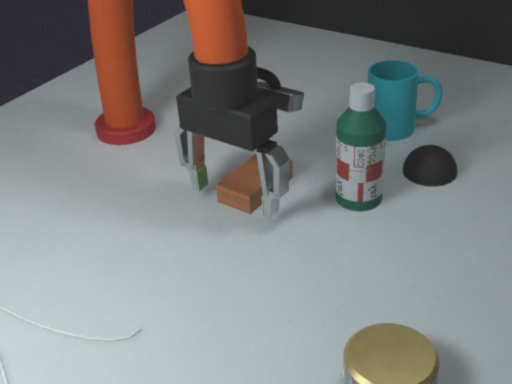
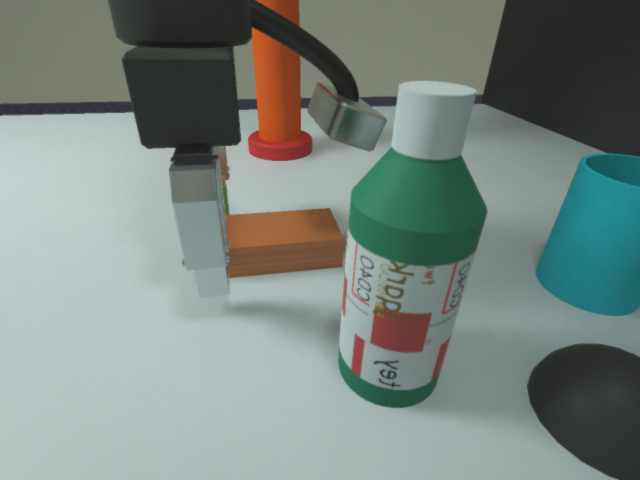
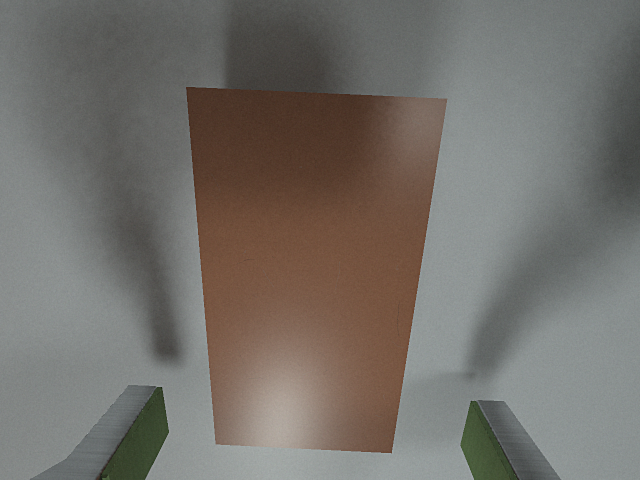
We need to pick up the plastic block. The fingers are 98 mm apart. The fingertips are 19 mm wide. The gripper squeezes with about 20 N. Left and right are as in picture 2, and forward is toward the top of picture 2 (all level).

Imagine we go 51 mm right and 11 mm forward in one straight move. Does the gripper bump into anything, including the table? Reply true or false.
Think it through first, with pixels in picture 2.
Path of the gripper's tip: [217, 246] to [283, 240]
Height above the table: 15 mm to 15 mm
Nothing is in the way.
Answer: false
